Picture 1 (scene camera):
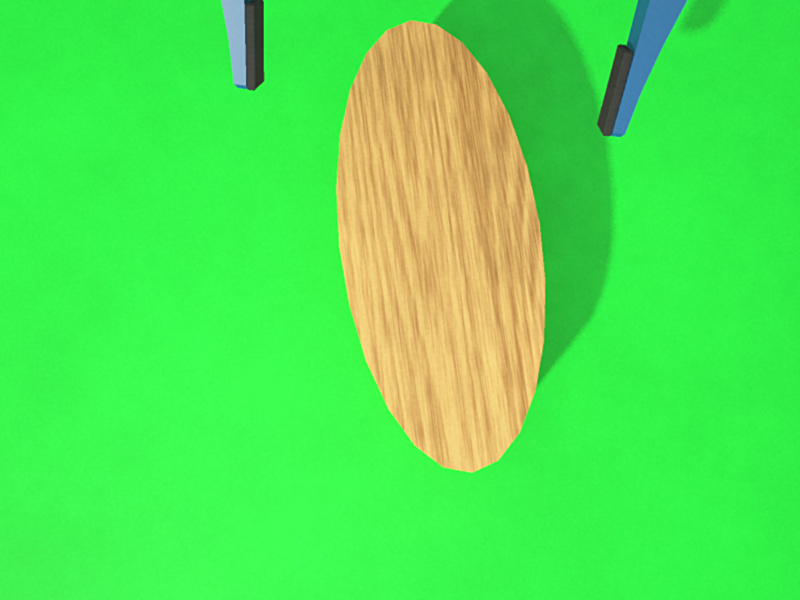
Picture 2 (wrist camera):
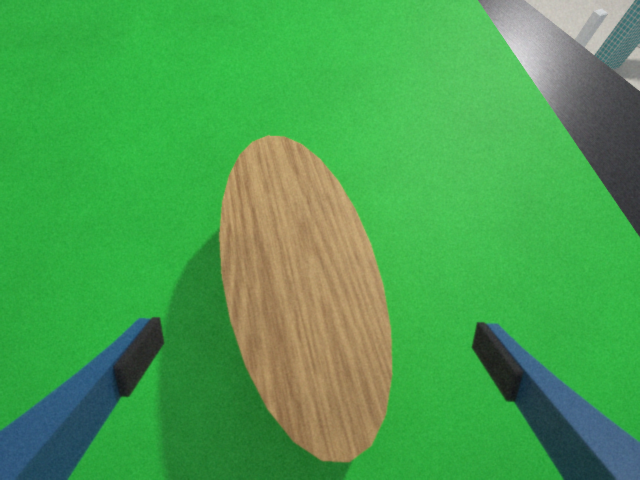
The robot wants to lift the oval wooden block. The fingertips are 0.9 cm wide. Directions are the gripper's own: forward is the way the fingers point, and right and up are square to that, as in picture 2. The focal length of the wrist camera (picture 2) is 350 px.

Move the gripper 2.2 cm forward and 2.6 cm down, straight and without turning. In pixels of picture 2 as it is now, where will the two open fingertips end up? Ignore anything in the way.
[196, 353] and [437, 357]

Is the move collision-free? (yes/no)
yes
